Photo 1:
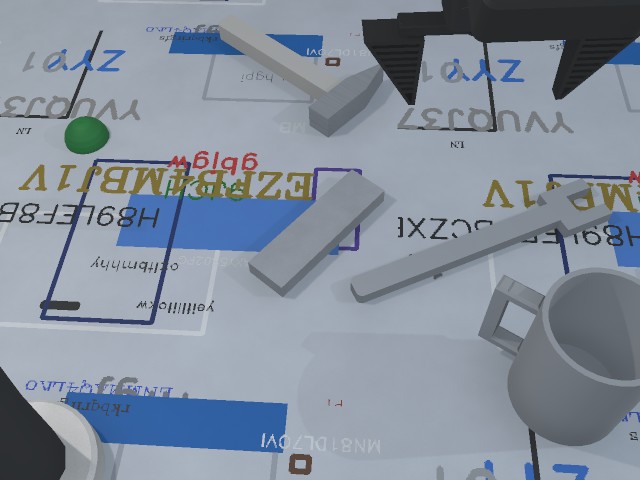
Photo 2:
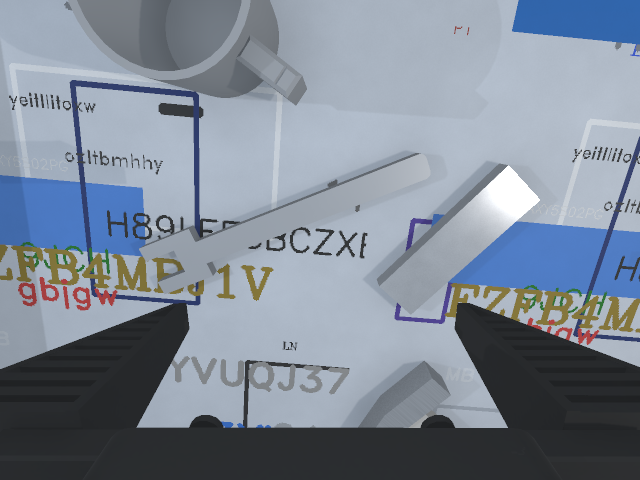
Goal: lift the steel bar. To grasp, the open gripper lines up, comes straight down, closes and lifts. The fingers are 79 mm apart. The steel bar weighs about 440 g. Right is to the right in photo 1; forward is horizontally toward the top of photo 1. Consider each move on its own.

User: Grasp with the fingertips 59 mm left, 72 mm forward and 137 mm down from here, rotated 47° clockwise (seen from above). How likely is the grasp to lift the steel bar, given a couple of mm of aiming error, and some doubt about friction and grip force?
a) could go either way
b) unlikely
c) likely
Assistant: b

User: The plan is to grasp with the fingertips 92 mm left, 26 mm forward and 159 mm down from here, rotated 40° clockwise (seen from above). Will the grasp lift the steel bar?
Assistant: Yes

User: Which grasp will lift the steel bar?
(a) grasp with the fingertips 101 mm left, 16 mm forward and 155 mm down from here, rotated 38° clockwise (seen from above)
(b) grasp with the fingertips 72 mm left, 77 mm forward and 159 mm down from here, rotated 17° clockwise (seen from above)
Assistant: (a)

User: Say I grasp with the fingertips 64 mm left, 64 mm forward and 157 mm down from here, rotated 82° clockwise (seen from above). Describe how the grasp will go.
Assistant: It slips out as the fingers close.

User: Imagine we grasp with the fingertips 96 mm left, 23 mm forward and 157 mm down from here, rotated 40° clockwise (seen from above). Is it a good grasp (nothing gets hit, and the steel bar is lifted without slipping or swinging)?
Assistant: Yes

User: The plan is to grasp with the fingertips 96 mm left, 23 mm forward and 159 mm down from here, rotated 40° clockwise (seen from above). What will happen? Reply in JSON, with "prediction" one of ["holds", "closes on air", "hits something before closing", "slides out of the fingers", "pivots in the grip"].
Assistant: {"prediction": "holds"}

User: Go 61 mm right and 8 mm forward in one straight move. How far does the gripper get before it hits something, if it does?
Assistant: All the way

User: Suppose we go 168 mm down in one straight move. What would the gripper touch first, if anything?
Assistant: The wrench

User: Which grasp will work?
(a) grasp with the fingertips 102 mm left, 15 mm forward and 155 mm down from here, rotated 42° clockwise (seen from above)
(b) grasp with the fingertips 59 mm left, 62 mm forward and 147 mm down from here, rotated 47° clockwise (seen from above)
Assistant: (a)

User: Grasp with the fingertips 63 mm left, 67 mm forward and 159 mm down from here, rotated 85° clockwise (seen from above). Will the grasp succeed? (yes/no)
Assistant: no

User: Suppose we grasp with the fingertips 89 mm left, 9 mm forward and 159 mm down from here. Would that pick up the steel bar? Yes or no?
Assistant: No

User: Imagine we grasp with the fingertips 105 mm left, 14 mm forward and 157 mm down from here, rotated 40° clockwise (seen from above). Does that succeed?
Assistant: Yes.

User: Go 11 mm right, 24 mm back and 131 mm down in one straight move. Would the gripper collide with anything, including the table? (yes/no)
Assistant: no
